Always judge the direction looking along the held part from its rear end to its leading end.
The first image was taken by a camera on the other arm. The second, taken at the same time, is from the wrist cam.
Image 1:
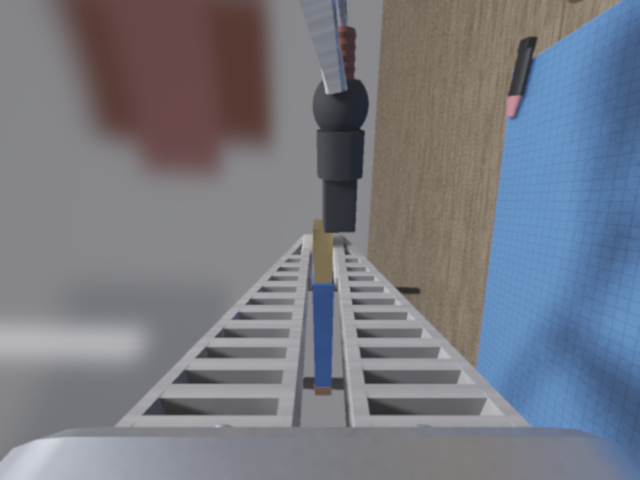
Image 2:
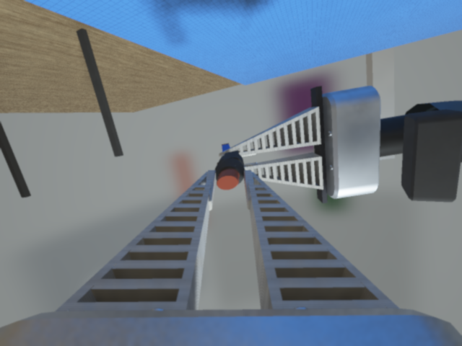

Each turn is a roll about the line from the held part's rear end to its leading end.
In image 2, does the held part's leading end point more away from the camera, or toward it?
Away
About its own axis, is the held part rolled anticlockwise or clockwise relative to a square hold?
Anticlockwise
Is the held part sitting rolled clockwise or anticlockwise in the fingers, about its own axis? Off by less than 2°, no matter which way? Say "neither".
Anticlockwise
